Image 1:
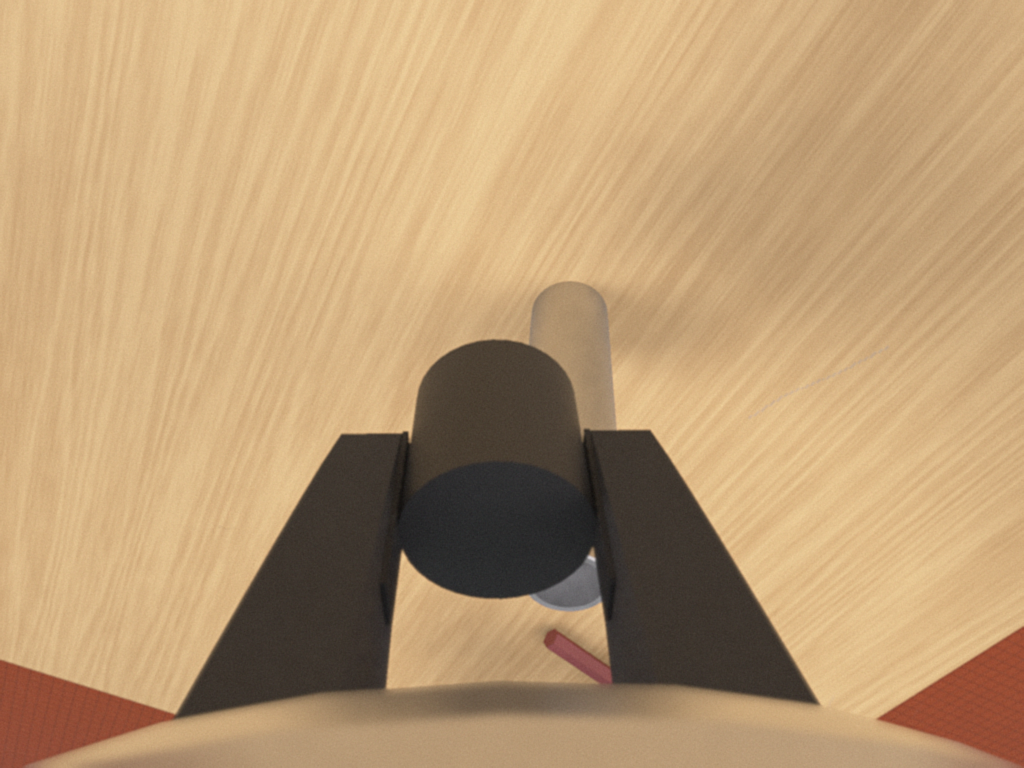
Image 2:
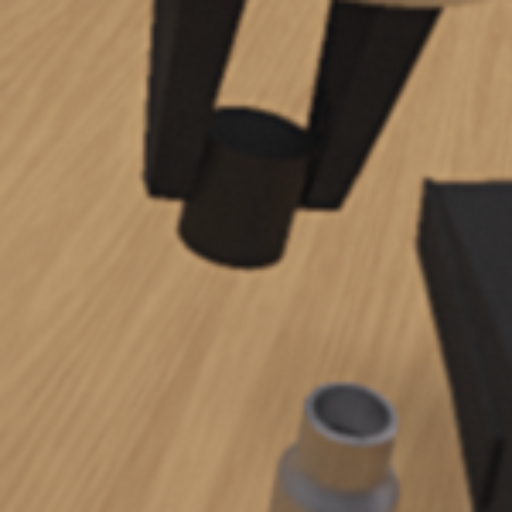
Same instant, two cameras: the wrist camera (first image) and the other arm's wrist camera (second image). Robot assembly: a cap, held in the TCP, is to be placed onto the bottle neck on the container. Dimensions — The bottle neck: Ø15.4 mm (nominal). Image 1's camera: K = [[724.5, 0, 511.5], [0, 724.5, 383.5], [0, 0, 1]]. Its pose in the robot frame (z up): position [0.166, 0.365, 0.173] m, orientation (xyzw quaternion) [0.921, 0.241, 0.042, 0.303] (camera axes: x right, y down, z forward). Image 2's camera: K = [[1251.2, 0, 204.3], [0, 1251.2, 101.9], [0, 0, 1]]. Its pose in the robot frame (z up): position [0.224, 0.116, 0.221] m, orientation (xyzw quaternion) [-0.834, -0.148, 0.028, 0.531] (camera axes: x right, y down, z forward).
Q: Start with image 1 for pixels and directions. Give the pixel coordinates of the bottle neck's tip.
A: (567, 583)

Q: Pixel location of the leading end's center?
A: (496, 405)

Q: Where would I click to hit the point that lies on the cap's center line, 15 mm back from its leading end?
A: (497, 484)

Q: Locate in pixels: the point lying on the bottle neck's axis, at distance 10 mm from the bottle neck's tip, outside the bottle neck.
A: (567, 634)

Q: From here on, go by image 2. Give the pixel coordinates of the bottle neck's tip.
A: (351, 411)

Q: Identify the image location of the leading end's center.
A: (230, 240)

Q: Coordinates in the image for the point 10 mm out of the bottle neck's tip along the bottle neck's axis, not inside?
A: (361, 361)

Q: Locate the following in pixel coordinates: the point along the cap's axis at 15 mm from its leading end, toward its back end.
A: (248, 169)

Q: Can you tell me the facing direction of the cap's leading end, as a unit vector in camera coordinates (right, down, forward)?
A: [-0.20, 0.89, 0.41]

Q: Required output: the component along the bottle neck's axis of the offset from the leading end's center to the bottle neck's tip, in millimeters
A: 5.8

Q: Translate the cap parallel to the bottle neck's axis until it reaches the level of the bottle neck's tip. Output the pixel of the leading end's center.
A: (227, 266)

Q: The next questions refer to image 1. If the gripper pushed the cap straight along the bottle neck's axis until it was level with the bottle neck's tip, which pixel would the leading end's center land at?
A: (499, 379)

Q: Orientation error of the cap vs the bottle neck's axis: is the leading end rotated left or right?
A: Left

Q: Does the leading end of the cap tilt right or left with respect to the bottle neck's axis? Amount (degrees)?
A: 5° left

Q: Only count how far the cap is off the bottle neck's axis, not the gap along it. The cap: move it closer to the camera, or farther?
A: Farther

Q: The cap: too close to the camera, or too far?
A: Too close

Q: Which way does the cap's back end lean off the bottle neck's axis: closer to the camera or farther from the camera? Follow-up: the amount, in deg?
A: 0°

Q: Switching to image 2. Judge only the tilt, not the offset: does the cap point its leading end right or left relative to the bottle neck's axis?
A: Left
